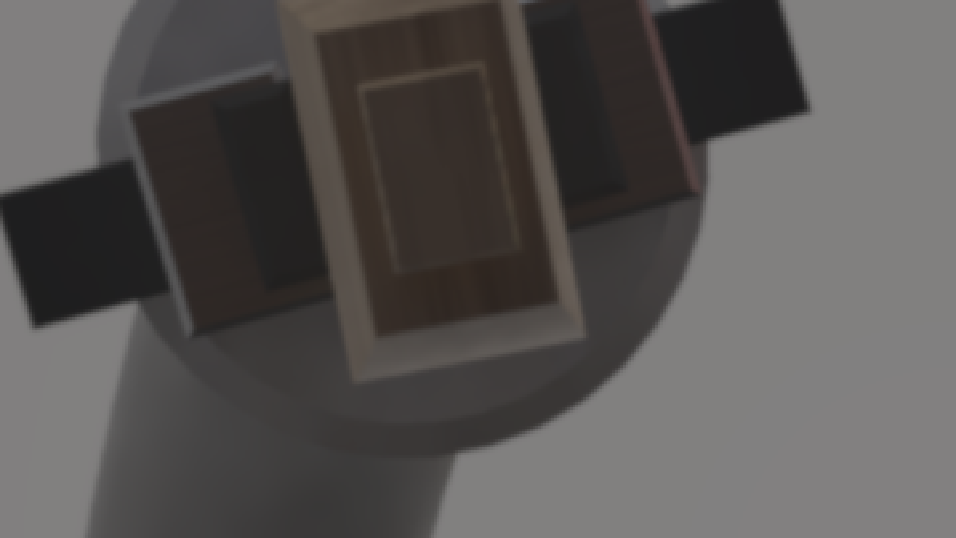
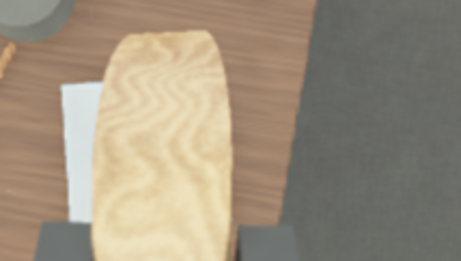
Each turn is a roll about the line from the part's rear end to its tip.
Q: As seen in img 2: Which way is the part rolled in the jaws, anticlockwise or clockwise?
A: anticlockwise

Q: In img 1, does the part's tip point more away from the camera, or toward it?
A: toward

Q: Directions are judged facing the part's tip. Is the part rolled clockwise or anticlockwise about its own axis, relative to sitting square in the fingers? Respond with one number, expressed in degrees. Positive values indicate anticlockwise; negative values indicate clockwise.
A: -5
